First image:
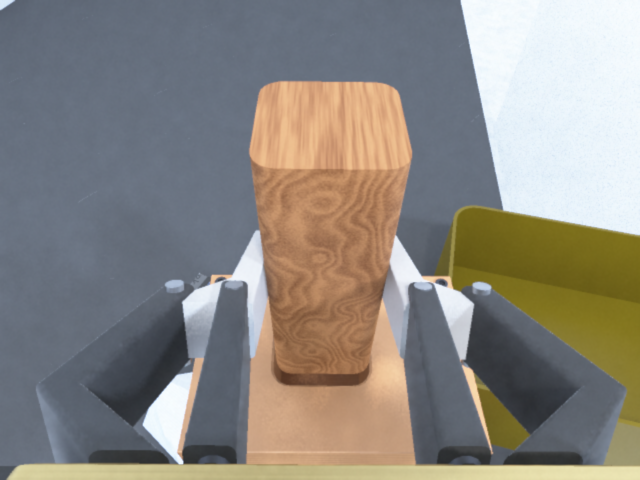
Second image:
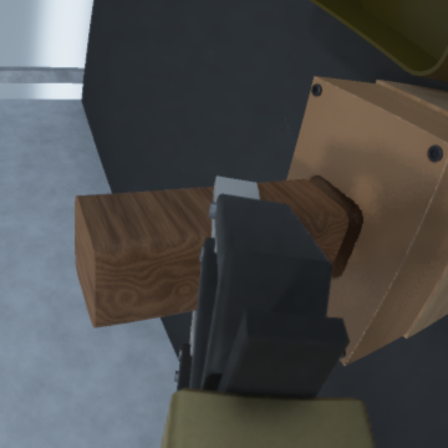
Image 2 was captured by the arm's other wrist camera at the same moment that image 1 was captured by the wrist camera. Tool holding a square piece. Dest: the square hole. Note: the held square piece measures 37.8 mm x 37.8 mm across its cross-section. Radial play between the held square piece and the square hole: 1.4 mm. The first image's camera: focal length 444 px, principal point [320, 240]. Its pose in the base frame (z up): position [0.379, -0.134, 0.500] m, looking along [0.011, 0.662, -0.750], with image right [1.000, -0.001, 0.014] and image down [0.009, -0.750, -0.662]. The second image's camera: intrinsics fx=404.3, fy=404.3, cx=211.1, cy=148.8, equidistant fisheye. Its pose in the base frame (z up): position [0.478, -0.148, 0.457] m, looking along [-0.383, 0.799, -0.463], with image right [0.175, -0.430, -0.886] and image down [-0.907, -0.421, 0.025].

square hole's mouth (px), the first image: [321, 340]
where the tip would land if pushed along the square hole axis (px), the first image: [322, 339]
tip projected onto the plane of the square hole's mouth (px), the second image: [323, 226]
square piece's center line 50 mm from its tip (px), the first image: [325, 257]
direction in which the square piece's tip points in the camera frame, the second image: [0.89, -0.03, 0.46]
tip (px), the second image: [312, 228]
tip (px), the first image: [322, 331]
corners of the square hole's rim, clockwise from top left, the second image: [310, 169], [366, 213], [336, 284], [288, 237]
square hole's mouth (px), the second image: [323, 226]
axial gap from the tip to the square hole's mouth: 7.1 mm
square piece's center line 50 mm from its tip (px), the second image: [219, 244]
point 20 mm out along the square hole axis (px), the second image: [291, 232]

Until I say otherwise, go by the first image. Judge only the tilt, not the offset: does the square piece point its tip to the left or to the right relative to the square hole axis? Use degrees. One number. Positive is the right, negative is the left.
0
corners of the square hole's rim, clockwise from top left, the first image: [278, 300], [364, 301], [371, 384], [271, 384]
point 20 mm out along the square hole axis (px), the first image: [322, 315]

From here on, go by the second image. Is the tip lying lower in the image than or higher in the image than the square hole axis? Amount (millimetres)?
higher, 0.3 mm
